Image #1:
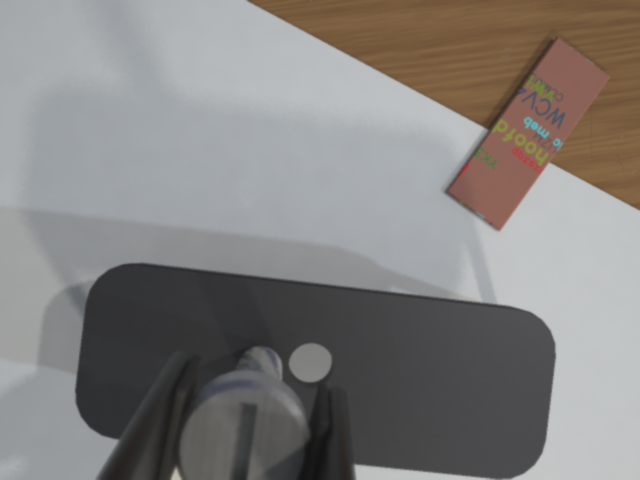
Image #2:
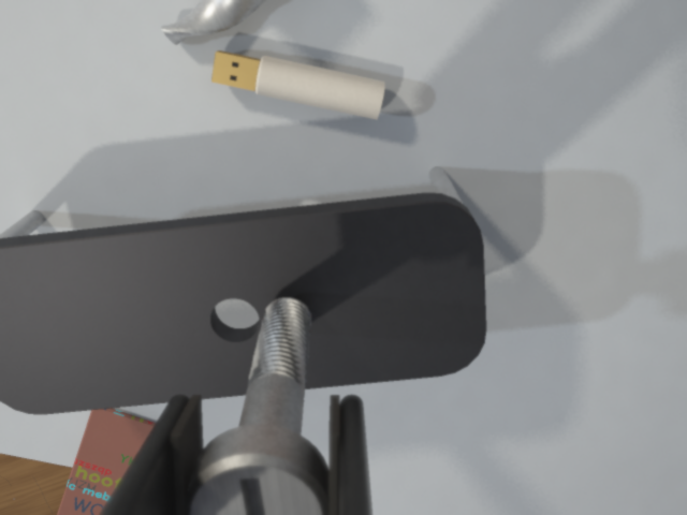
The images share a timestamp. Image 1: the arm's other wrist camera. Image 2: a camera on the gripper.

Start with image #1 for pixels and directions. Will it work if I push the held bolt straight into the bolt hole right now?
Not yet. Shift the held bolt 14 mm right. Then guide it straight in.

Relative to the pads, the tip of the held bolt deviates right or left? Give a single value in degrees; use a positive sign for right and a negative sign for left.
0.0
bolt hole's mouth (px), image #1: (311, 365)
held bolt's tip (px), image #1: (260, 367)
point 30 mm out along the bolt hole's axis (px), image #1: (316, 391)
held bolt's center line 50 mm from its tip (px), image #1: (248, 419)
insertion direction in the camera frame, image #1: [-0.05, 0.00, 1.00]
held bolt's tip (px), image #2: (287, 317)
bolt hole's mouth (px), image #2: (234, 320)
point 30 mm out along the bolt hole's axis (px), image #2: (214, 386)
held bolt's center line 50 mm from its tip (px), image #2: (267, 446)
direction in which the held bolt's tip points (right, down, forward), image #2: [0.00, -0.38, 0.93]
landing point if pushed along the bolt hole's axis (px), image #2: (288, 311)
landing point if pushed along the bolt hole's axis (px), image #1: (260, 364)

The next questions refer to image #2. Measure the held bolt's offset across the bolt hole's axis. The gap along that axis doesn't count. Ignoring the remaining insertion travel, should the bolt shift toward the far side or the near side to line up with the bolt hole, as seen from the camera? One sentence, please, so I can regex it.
It should shift toward the far side.

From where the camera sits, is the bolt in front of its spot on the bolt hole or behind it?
in front
